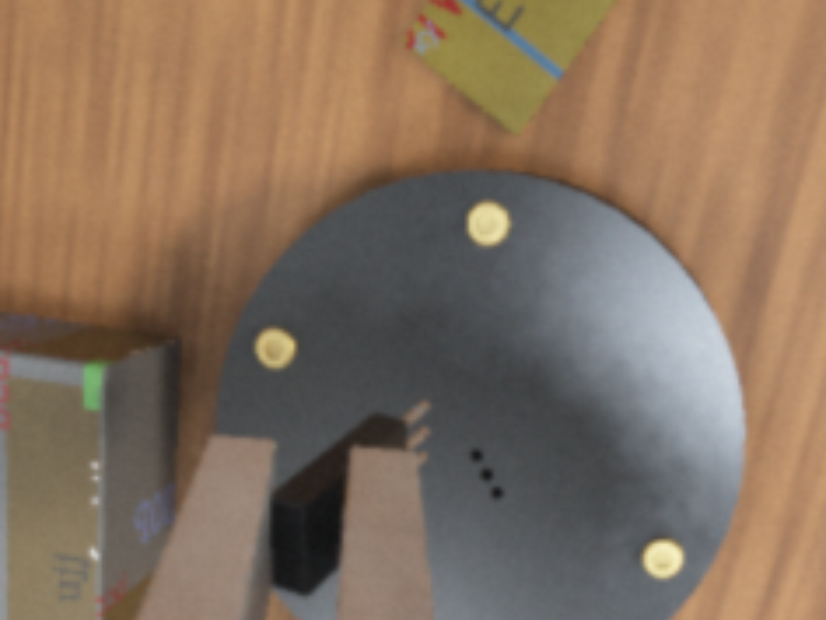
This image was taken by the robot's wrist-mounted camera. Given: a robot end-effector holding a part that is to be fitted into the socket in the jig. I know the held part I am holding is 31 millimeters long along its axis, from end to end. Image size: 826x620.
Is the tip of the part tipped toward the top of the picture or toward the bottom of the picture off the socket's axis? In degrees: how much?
Up, 13°

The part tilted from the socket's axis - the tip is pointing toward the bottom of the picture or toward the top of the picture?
Up

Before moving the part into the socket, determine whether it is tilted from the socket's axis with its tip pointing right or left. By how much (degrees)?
Right, 18°

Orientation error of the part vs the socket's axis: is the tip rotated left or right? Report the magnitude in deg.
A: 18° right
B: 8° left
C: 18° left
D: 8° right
A

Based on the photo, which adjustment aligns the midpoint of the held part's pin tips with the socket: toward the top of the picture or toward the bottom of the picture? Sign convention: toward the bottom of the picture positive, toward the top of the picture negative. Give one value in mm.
+16

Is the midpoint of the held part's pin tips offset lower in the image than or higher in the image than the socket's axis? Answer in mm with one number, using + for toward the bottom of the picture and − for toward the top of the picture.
-16

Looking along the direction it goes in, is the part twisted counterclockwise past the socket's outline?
No.

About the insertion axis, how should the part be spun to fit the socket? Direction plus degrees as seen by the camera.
CCW 37°

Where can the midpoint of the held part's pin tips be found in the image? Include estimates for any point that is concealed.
x=423, y=431

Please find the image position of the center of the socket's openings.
x=486, y=474

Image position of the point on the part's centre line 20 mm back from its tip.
x=341, y=501

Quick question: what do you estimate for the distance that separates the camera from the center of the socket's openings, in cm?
19.7 cm

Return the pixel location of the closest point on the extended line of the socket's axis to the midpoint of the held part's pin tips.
x=443, y=556

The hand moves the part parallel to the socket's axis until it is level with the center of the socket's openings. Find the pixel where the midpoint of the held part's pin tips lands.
x=471, y=373

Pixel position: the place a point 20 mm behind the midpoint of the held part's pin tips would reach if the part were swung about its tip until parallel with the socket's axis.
x=391, y=469
